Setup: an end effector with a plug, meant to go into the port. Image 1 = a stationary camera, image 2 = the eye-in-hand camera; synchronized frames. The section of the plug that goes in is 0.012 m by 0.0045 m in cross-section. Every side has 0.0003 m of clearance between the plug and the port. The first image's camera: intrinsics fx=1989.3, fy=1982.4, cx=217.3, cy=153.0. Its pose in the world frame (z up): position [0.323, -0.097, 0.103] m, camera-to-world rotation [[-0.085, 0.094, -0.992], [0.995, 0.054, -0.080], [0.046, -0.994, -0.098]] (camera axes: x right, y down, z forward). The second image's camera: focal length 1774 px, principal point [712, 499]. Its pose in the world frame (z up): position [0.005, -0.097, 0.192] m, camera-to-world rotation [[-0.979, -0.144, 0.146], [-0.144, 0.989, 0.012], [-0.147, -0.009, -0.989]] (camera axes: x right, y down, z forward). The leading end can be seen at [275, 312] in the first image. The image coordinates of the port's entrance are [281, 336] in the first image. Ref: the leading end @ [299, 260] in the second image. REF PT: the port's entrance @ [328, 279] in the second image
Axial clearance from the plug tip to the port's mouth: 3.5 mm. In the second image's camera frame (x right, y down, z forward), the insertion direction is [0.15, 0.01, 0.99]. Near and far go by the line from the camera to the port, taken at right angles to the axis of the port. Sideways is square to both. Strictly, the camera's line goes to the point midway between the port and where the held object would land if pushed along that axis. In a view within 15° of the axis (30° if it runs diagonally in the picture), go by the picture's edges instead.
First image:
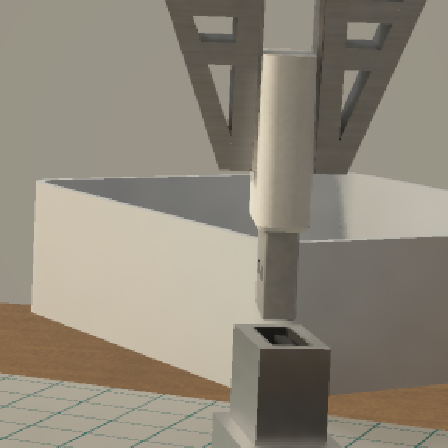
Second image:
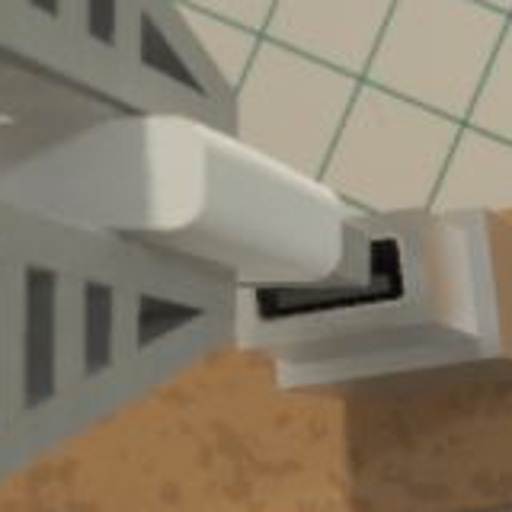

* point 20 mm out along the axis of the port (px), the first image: [288, 189]
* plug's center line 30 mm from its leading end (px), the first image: [284, 89]
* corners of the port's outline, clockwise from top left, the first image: [252, 327], [289, 327], [311, 345], [272, 345]
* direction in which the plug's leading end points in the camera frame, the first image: [-0.04, 0.99, 0.11]
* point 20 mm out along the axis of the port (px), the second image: [226, 241]
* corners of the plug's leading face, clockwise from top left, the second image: [229, 233], [371, 230], [370, 287], [228, 288]
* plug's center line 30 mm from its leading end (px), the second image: [118, 189]
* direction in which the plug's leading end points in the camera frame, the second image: [0.15, 0.02, 0.99]
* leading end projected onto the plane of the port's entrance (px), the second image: [315, 266]
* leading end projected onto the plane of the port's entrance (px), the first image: [273, 337]
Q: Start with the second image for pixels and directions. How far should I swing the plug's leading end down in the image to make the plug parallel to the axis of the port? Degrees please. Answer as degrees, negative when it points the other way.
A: 0
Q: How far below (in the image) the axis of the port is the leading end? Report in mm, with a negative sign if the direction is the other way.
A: -0.6
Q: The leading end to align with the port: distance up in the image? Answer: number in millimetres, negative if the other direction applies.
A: -0.6
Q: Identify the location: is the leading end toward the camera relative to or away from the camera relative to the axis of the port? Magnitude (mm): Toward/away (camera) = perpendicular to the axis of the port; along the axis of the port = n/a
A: away, 1.4 mm
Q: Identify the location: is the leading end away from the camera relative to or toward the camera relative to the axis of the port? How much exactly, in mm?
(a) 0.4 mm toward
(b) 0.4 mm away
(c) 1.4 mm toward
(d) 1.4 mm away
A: d
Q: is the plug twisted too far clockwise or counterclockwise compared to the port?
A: clockwise
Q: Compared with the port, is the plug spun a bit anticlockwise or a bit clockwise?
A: clockwise
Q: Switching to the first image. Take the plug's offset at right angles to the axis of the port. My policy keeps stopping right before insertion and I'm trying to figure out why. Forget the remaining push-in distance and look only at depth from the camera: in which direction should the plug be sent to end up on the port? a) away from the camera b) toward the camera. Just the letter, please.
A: a
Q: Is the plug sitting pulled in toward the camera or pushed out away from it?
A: Pulled in toward the camera, 1.2 mm.
